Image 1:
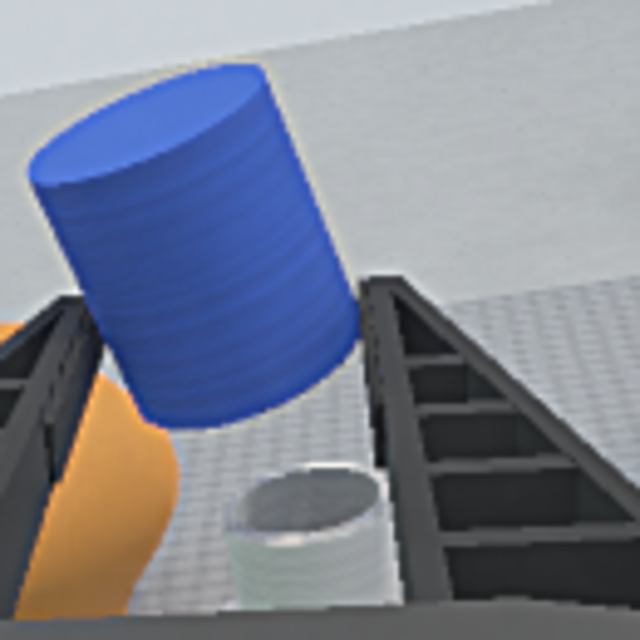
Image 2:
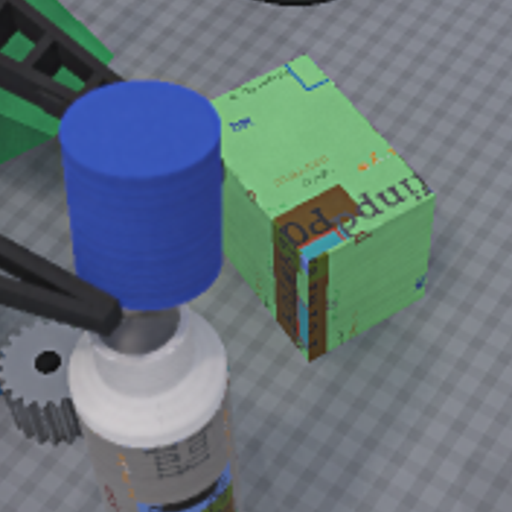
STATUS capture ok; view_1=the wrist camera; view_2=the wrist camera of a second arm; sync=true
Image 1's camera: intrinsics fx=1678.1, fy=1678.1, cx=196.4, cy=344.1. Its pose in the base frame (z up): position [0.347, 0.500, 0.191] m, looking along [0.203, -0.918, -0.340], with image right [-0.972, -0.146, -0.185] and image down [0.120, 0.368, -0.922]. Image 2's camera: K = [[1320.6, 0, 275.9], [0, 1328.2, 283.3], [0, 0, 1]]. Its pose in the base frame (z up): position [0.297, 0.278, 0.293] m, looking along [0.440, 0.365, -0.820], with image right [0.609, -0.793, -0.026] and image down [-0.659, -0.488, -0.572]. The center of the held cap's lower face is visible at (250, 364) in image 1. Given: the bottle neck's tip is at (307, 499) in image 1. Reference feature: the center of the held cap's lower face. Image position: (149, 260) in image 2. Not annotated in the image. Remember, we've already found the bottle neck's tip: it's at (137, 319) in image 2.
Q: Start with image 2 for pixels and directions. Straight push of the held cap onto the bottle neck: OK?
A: No. Swing the held cap's top 5° left and 11° towards the camera, pivoting on its leading end. Move the held cap 3.3 mm left and 0.9 mm towards the camera. Then slide it straight on.
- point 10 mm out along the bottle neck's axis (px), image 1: (289, 398)
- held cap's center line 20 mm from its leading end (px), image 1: (162, 163)
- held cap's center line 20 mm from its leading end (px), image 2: (142, 150)
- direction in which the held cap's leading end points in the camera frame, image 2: [-0.02, 0.73, 0.68]
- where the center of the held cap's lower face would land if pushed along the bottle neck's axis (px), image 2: (158, 310)
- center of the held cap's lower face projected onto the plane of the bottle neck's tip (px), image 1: (275, 496)
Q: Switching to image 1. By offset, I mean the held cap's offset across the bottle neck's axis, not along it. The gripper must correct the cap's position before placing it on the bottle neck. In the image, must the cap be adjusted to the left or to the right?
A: To the right
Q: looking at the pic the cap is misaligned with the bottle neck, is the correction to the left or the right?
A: to the right
